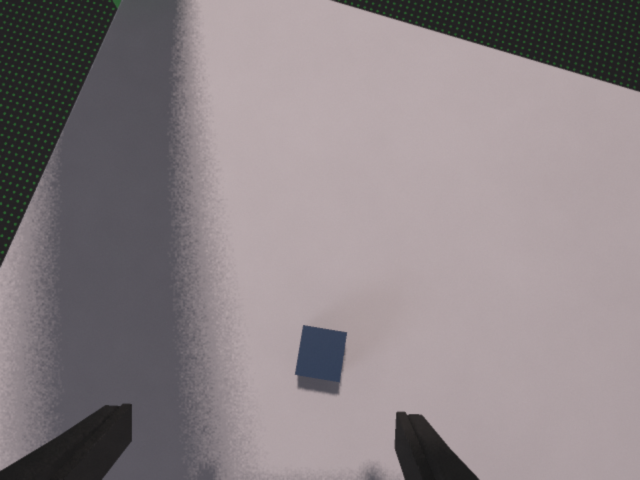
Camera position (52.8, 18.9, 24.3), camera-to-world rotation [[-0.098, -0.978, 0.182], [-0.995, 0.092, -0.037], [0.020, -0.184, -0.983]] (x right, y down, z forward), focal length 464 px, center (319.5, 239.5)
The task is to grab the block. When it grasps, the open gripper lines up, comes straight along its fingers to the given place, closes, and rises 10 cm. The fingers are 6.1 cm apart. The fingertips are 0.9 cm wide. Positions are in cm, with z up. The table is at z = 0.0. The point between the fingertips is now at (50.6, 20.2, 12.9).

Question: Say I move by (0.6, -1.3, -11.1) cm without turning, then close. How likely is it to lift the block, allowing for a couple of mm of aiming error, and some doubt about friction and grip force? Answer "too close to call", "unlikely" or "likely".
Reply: likely
